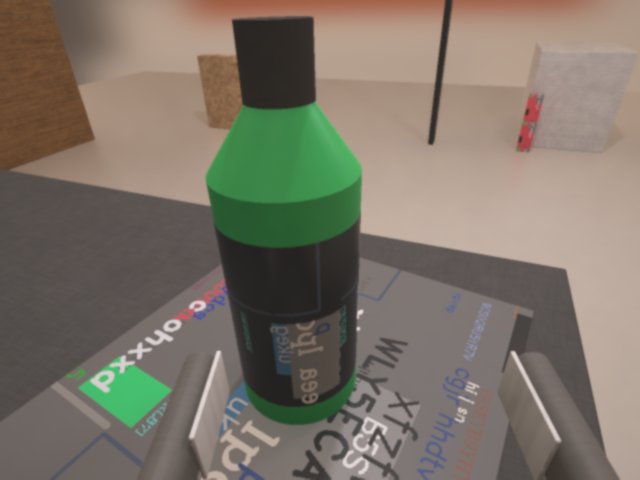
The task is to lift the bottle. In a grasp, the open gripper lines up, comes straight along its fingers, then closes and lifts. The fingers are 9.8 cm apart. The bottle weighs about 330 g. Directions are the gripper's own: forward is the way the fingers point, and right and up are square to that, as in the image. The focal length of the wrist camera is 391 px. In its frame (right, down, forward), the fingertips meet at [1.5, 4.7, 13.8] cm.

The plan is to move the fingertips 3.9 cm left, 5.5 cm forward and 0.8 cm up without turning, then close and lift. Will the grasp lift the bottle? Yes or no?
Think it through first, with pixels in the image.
Open fingertips: [168, 265] and [377, 264]
Their height above the table: 8.2 cm
Way in: clear.
The fingers overlap it by 2.7 cm from their tips.
Width at the pads: 6.2 cm
Once gripped, the pads press on it about 10° from head-on.
Weight: about 330 g
Center of mass: [292, 271]
The pads can hold that.
Answer: Yes
